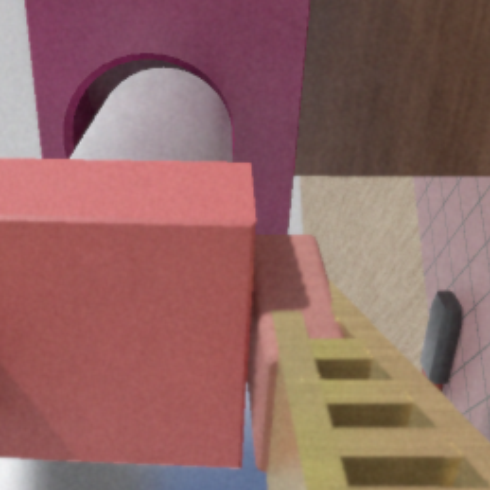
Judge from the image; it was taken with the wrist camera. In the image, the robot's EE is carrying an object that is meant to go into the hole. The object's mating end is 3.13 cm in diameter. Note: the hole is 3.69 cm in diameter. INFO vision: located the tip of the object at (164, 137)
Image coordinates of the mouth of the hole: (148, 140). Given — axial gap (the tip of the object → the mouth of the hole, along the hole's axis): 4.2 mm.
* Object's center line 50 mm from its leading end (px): (143, 213)
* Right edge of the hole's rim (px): (225, 147)
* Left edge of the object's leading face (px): (97, 131)
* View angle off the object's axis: 15 degrees
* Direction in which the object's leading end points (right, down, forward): [0.06, -0.48, 0.88]
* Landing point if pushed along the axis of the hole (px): (164, 131)
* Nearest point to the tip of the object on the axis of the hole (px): (148, 147)

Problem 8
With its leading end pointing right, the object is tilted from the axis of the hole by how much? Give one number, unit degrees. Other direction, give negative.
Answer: 3

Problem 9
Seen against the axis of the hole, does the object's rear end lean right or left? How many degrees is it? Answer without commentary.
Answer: Left, 3 degrees

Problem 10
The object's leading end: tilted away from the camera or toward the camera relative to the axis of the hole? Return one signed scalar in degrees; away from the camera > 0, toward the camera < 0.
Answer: 7

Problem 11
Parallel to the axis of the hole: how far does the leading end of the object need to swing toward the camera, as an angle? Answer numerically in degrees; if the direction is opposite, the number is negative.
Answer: 7

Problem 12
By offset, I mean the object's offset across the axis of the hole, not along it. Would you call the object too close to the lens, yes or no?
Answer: Yes

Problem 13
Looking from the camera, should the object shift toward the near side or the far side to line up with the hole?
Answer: Far side
